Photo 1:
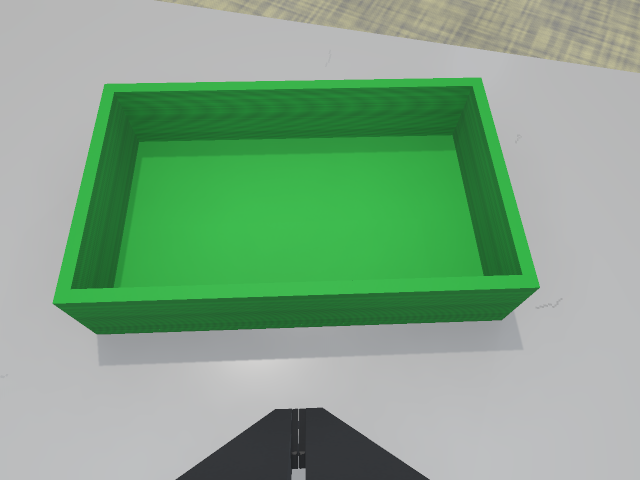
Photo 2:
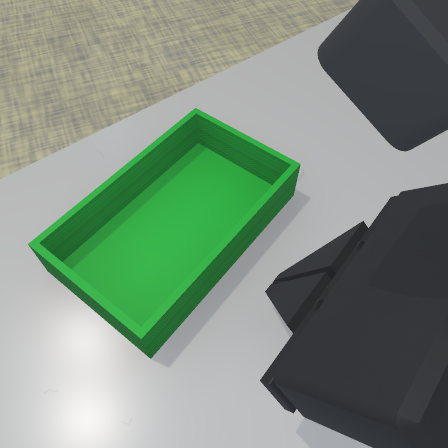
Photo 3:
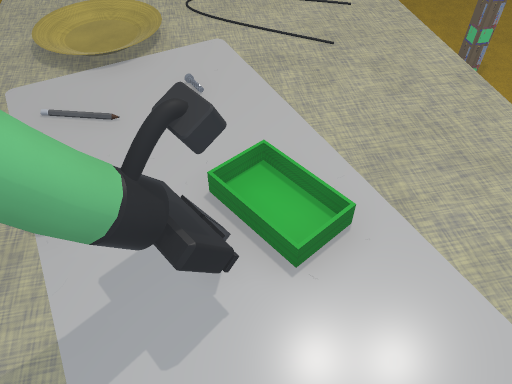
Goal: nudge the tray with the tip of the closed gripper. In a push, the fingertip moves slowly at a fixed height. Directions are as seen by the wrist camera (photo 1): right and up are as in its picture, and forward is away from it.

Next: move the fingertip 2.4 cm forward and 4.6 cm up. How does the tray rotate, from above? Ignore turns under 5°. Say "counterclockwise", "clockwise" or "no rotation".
no rotation

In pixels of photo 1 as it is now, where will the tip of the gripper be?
[300, 246]

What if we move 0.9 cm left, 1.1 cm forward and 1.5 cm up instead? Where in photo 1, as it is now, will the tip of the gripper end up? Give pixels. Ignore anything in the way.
[271, 351]
